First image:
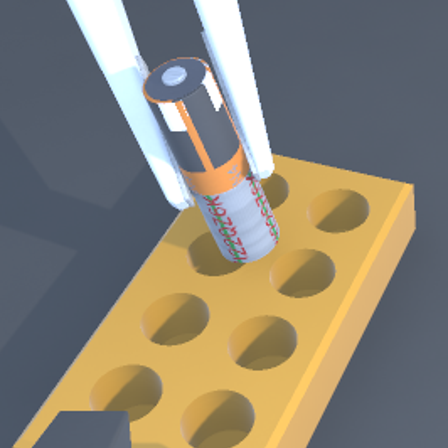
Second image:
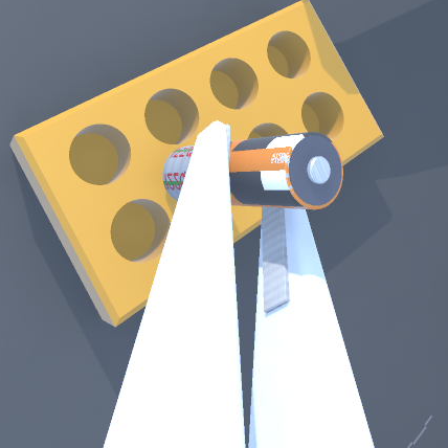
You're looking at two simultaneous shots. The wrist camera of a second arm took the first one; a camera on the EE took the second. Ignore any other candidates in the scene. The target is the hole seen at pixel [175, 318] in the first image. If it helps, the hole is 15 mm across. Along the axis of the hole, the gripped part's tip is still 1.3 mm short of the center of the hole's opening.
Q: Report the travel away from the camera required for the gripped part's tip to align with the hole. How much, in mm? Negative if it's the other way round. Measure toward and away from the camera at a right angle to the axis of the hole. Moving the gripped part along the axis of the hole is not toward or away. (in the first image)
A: -17
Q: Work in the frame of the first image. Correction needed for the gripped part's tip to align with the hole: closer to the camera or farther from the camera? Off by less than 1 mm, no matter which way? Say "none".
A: Closer
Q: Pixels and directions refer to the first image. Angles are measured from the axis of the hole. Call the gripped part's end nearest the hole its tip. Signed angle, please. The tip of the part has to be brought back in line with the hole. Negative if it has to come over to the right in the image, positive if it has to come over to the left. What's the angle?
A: 10.2°
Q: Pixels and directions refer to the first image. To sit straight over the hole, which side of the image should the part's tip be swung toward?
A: Left
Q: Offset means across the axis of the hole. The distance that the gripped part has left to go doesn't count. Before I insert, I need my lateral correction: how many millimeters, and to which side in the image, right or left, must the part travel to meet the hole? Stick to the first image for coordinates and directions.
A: 20 mm, left
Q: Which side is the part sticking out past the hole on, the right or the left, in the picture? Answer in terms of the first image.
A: right
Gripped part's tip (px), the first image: (250, 240)
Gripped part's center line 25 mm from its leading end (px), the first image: (215, 164)
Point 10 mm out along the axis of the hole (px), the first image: (167, 288)
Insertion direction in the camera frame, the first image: [0.03, 0.75, 0.66]
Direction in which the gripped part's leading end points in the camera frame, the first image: [0.21, 0.71, 0.68]
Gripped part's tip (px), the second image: (187, 174)
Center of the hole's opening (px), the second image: (270, 149)
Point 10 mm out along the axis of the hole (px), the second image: (287, 143)
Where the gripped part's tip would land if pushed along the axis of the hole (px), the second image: (185, 175)
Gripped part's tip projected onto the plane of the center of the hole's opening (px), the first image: (251, 244)
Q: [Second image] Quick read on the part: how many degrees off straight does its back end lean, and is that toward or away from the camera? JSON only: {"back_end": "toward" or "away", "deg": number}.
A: {"back_end": "away", "deg": 7.3}
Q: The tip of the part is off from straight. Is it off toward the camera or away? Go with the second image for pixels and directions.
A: toward
